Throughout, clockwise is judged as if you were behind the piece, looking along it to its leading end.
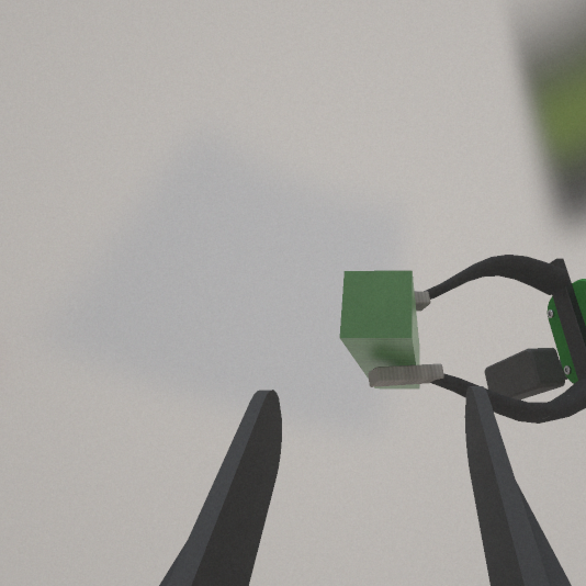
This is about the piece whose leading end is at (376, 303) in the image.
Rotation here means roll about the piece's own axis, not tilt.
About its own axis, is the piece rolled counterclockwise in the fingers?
Yes

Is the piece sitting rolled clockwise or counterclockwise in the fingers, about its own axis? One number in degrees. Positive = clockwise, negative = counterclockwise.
-9
